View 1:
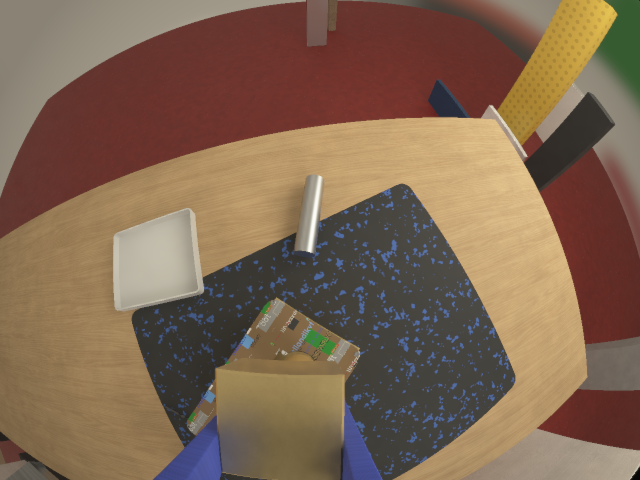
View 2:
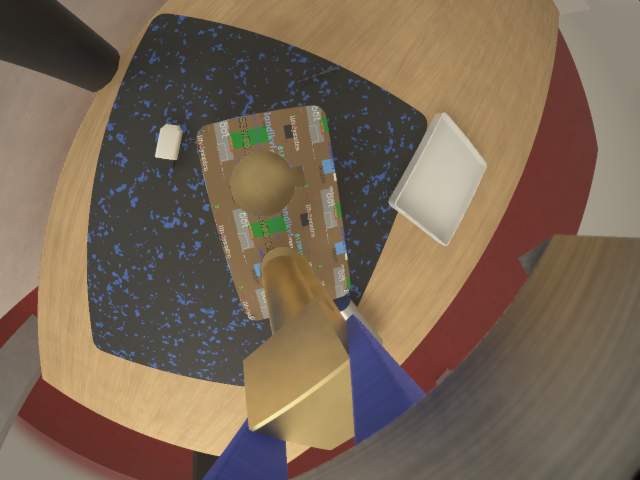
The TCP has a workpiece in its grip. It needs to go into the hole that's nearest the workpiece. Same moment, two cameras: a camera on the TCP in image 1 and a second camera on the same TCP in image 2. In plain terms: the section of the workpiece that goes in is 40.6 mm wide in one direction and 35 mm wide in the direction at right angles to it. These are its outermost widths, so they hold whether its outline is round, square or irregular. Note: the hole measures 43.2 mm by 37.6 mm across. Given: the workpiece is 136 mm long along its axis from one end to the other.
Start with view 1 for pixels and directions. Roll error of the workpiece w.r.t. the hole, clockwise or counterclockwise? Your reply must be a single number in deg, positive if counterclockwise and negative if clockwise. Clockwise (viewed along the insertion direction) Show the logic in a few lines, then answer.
Across its tip, its midline runs from (277, 371) to (320, 372)
Matched to the hole, that would run from (280, 361) to (316, 383)
So it's rolled about 32° counterclockwise
=> +32
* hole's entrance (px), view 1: (297, 370)
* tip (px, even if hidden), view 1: (298, 372)
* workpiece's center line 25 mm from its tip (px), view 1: (296, 378)
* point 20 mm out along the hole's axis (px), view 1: (295, 374)
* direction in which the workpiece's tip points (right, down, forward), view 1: [0.00, 0.36, 0.93]
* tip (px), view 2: (282, 274)
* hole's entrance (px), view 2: (282, 267)
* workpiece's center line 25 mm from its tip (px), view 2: (287, 288)
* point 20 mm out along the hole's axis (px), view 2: (285, 277)
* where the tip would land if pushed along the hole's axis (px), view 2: (280, 269)
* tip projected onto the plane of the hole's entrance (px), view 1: (299, 370)
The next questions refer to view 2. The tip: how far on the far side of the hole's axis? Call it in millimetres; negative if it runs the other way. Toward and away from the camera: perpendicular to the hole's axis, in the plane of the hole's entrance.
+0.9
